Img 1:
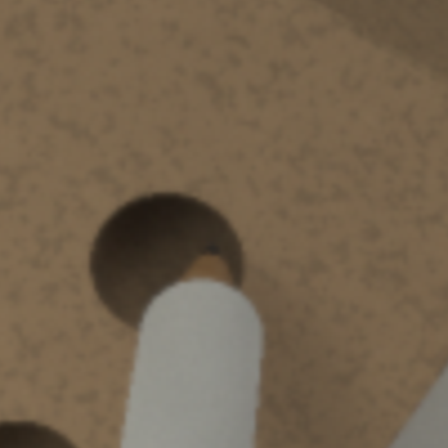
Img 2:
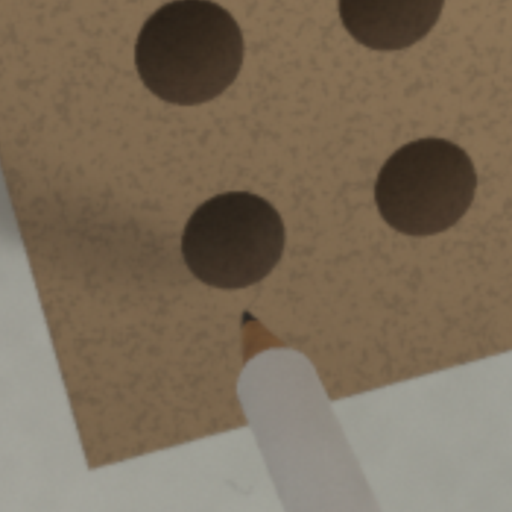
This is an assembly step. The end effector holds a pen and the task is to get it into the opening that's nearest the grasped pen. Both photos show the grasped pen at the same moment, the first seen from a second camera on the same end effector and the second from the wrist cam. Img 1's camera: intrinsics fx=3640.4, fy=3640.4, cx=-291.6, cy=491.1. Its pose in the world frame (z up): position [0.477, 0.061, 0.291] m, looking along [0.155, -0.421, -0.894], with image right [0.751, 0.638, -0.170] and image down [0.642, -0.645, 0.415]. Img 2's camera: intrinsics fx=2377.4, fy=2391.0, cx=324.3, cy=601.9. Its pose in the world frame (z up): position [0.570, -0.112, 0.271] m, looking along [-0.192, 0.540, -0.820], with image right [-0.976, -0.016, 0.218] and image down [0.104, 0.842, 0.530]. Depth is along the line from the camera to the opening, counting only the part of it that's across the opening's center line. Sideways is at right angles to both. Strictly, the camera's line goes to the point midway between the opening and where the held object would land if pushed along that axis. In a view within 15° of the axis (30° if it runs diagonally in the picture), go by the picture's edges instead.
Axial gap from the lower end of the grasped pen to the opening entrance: 6 mm
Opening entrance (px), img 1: (166, 265)
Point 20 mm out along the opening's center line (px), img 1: (148, 377)
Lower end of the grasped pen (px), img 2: (245, 313)
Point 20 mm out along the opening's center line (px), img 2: (273, 329)

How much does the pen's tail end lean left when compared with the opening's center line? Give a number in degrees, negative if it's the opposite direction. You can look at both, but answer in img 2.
0
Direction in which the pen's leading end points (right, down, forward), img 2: [-0.22, -0.53, 0.82]
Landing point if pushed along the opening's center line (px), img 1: (216, 216)
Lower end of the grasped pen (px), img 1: (212, 249)
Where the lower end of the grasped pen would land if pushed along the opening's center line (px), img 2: (233, 286)
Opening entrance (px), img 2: (233, 240)

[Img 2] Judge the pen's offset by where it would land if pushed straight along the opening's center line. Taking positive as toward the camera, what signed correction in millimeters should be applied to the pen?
+5 mm

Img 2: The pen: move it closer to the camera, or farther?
Closer
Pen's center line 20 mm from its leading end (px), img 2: (287, 408)

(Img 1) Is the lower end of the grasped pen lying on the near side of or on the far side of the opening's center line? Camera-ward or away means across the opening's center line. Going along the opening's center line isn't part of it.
Near side

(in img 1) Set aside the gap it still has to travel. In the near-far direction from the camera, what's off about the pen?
It's too near the camera.
